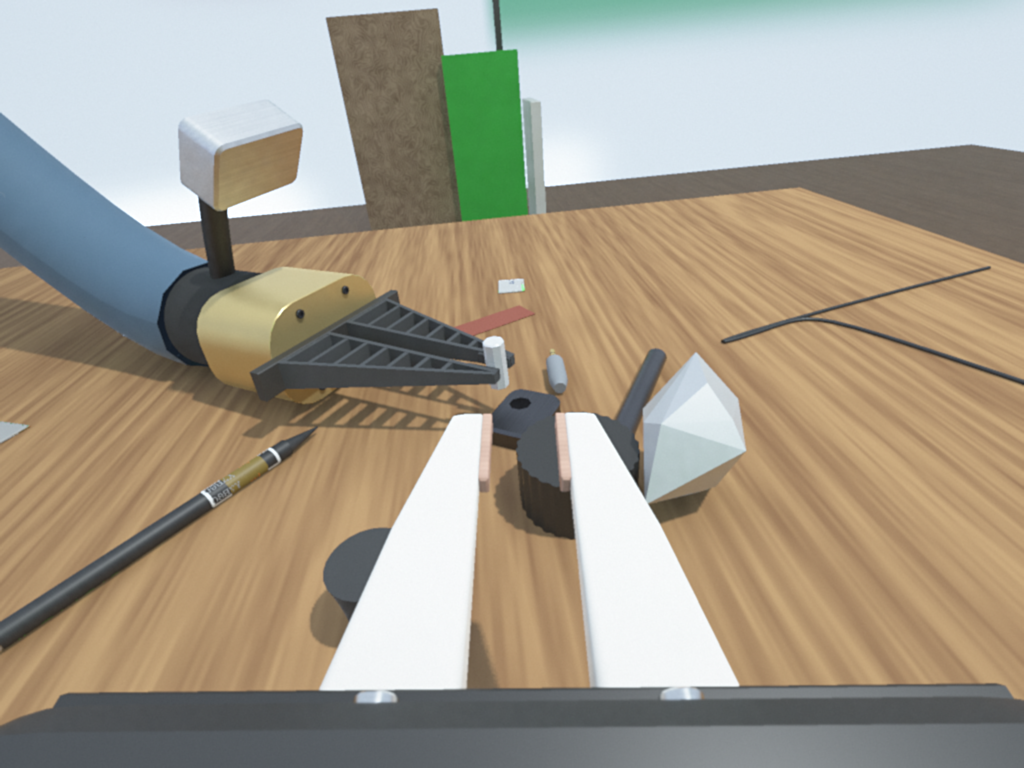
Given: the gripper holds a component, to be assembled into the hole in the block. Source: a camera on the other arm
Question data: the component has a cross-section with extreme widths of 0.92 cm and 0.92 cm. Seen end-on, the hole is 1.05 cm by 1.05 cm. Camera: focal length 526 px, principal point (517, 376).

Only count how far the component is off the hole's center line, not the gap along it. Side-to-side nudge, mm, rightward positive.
9 mm
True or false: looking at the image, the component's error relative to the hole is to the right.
False
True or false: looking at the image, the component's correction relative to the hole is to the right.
True
